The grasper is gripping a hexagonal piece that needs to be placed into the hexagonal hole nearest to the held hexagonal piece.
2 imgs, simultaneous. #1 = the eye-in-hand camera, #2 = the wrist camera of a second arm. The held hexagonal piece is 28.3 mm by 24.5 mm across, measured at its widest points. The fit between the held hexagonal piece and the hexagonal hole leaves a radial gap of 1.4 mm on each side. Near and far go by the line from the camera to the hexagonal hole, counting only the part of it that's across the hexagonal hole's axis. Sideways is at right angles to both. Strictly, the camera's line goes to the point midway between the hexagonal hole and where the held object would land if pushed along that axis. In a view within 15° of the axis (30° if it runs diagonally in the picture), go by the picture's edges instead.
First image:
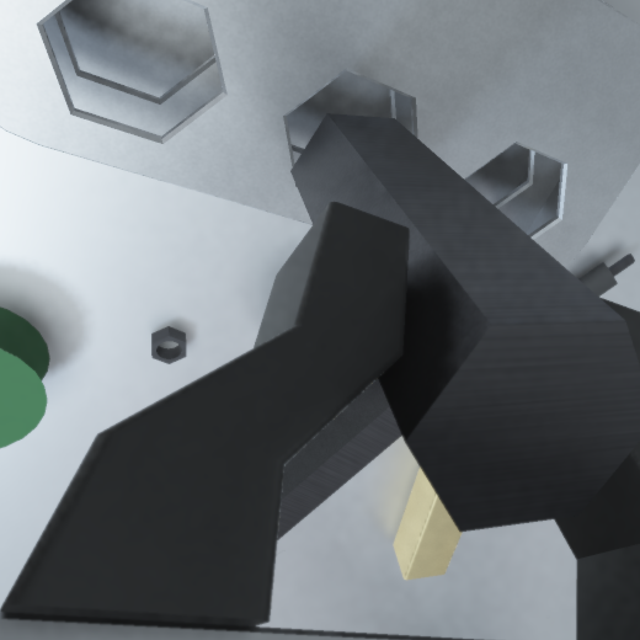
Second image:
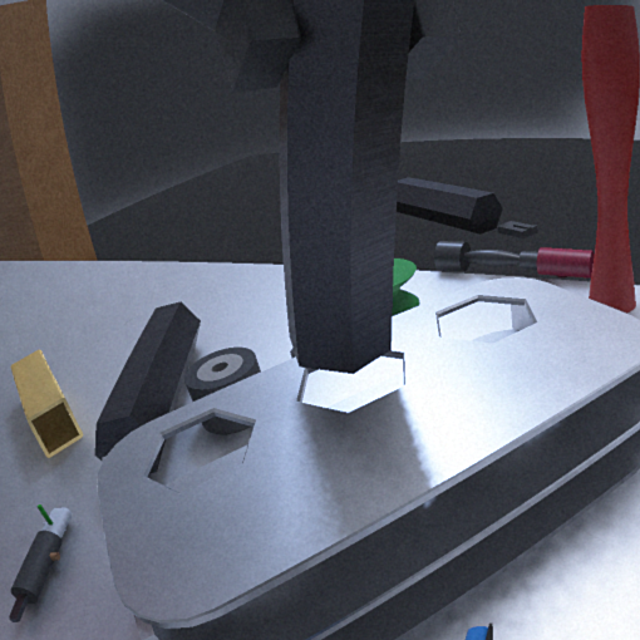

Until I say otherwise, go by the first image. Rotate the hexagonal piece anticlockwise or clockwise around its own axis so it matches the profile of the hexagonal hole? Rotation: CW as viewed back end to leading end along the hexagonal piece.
Clockwise

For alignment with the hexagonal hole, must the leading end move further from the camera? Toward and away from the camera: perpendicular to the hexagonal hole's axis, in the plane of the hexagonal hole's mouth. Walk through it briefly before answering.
The first image: leading end at (357, 174), hexagonal hole at (355, 142)
The second image: leading end at (339, 343), hexagonal hole at (352, 375)
Let g be the gap along the axis, d the offset away from the first image's camera, and s the offset to the right in the first image
s ≈ -2.5 mm
In the first image it looks 6.0 mm out along the axis: 0.46 g + 0.89 d + 0.01 s = 6.0
In the second image it looks 9.0 mm out along the axis: 0.86 g + 0.19 d - 0.46 s = 9.0
Solving: g = 8.6 mm, d = 2.3 mm
Answer: No

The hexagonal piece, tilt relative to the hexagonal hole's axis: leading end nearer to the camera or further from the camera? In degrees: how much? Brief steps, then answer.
Leading end at (357, 174)
50 mm back along its center line: (417, 258)
If it were straight, that would be at (424, 313)
The difference has a component of 47.5 px nearer to the camera
At about 4.8 px/mm, that's 47.5 / 4.8 = 9.9 mm
Its back end leans asin(9.9 / 50) = 11° that way, so its leading end points further from the camera
Answer: Further, 11°
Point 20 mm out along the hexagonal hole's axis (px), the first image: (376, 185)
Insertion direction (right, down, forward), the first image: [-0.34, -0.62, 0.71]
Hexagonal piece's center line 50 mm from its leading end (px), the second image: (337, 153)
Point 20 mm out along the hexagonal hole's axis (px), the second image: (335, 307)
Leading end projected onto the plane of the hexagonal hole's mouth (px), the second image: (346, 371)
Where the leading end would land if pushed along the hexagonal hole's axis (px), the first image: (349, 156)

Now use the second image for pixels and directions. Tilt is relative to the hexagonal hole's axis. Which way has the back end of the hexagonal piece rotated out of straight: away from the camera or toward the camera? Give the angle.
Toward the camera, 8°
